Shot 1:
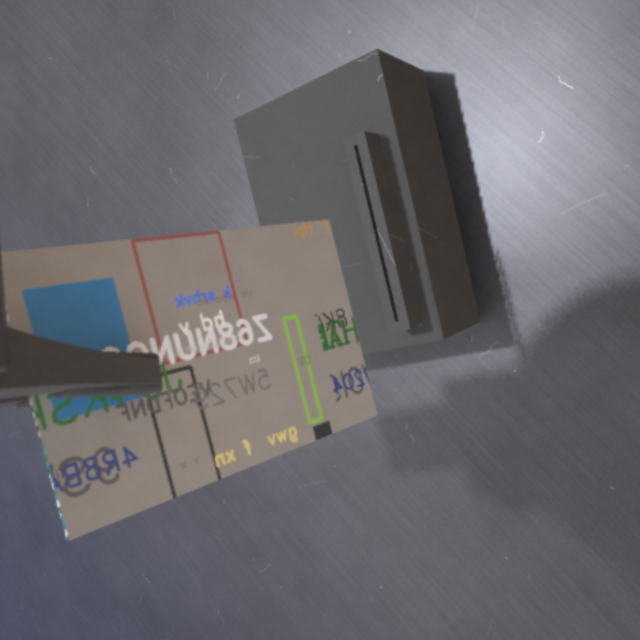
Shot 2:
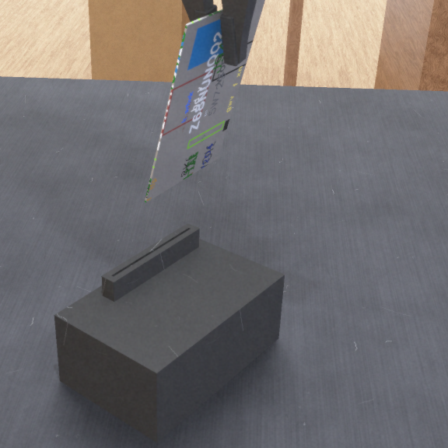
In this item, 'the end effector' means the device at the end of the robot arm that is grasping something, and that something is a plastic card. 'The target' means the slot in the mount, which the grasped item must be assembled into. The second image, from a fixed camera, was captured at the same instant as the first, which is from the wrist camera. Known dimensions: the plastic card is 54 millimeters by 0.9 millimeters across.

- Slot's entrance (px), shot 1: [376, 234]
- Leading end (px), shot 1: [352, 318]
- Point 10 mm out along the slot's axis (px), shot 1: [361, 235]
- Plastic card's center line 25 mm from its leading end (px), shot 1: [282, 335]
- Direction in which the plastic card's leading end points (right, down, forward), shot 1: [0.74, -0.21, 0.64]
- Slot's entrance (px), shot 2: [152, 251]
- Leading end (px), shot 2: [182, 179]
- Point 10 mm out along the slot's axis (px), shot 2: [152, 232]
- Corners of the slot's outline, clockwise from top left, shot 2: [112, 274], [187, 228], [189, 229], [115, 275]
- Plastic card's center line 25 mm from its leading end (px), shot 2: [194, 135]
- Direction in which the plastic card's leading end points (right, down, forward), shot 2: [-0.17, 0.74, 0.66]
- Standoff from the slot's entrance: 28 mm
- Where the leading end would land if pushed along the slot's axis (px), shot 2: [182, 231]
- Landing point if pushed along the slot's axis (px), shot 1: [395, 305]
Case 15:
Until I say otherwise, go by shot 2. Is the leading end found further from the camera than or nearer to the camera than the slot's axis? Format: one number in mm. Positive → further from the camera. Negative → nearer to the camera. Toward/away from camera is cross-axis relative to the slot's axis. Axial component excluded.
+18
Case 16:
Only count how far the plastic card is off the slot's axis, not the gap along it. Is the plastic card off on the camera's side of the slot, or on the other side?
the other side
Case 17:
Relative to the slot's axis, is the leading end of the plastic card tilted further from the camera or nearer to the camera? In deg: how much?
11° further
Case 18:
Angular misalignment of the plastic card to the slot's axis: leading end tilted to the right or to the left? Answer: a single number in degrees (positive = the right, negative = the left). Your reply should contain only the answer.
-11
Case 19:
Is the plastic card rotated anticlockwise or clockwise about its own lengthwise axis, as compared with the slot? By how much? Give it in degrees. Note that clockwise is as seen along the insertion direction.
2° anticlockwise
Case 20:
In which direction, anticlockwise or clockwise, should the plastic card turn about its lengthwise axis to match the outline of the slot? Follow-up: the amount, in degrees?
2° clockwise
